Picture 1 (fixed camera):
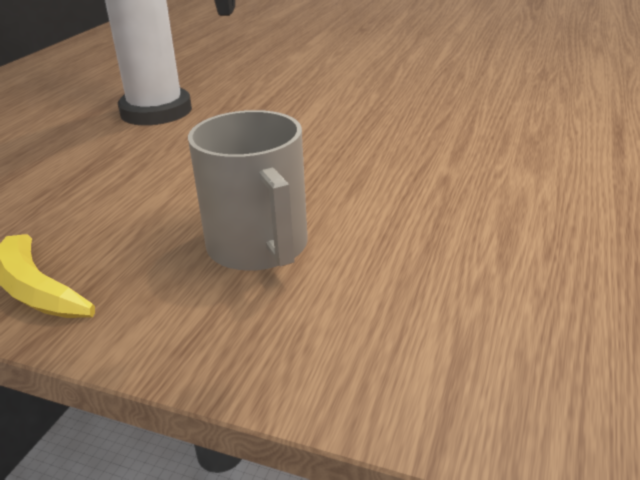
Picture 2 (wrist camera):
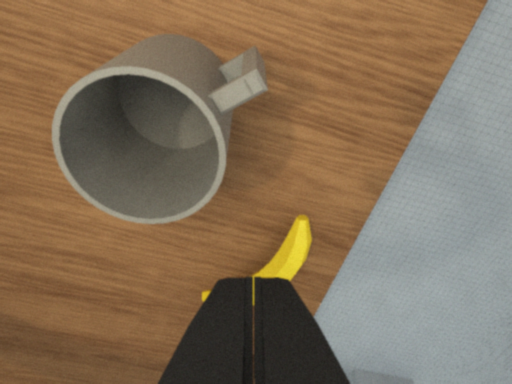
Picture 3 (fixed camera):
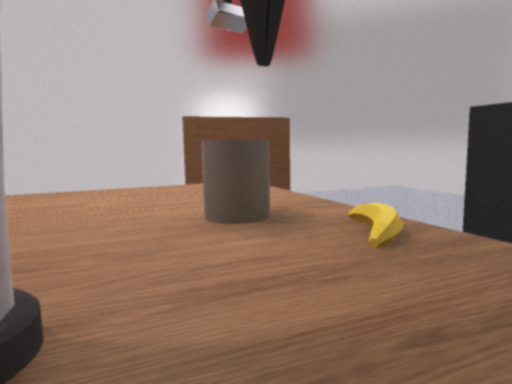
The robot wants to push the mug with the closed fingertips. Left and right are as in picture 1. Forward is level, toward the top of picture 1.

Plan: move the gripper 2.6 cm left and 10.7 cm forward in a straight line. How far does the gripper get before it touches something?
All the way
